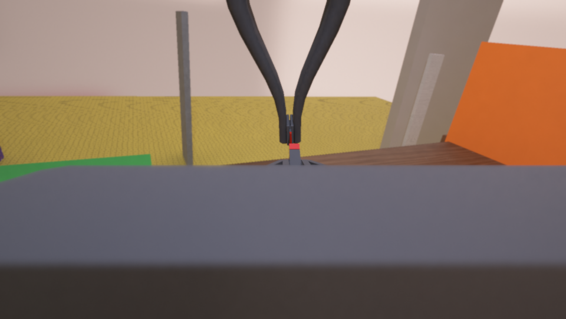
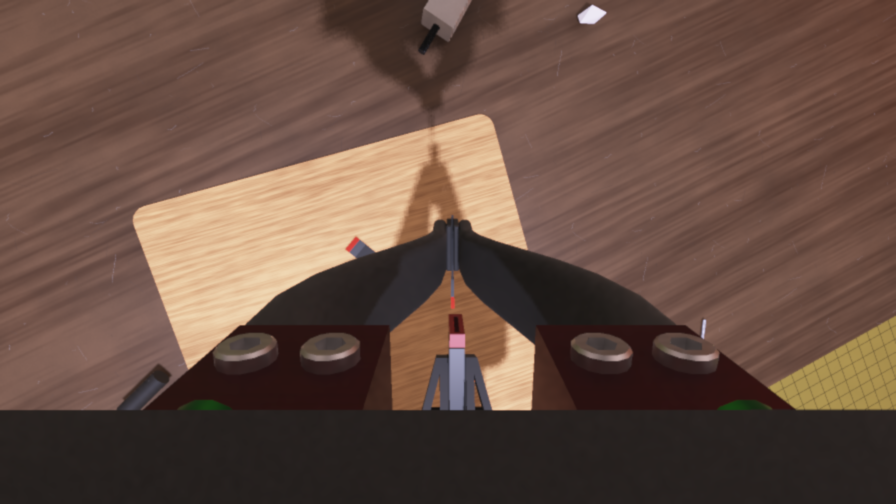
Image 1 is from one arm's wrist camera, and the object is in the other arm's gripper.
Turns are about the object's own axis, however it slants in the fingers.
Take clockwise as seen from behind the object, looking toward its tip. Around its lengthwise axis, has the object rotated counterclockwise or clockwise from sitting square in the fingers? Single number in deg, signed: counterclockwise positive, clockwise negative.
0.0
